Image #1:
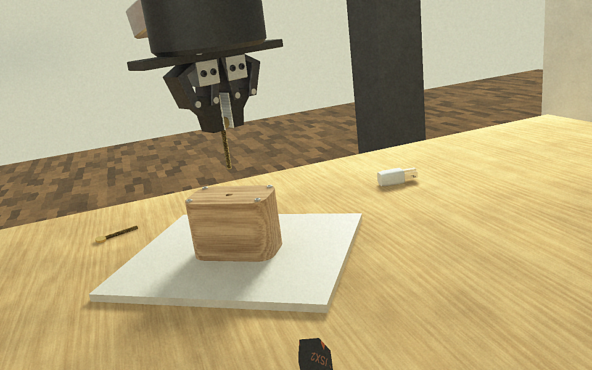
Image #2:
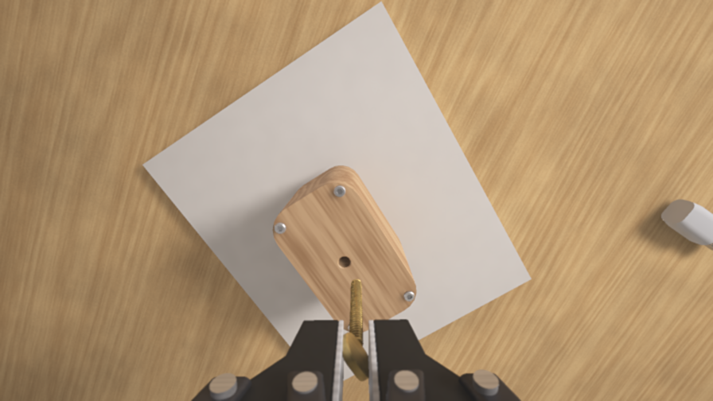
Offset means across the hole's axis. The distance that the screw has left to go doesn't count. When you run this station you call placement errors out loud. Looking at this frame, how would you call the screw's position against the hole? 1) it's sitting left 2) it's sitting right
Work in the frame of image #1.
2
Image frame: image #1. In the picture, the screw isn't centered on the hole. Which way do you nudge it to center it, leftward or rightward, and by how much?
Leftward, 3.6 mm
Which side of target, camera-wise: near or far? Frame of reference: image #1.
Far.
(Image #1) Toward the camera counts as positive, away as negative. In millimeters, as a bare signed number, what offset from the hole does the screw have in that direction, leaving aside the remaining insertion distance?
-3.7
